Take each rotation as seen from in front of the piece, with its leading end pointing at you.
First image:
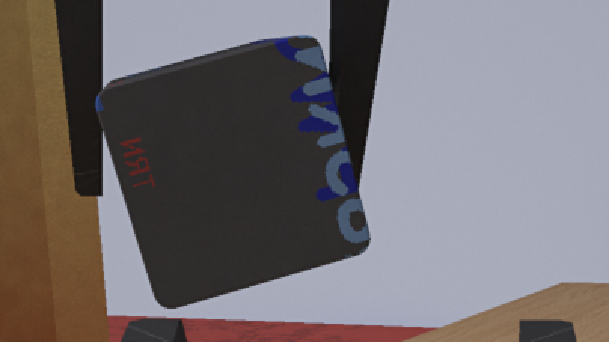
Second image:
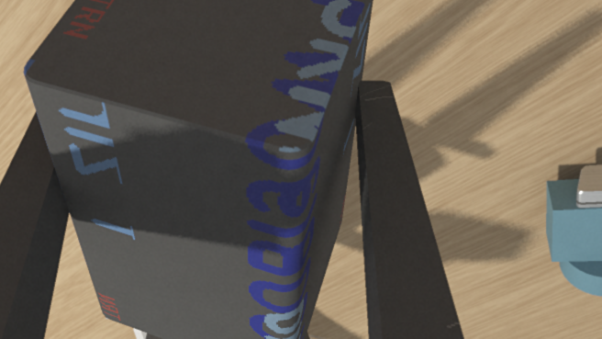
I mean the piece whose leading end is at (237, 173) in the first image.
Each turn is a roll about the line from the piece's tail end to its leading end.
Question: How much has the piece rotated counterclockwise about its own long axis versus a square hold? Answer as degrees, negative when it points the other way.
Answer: 17
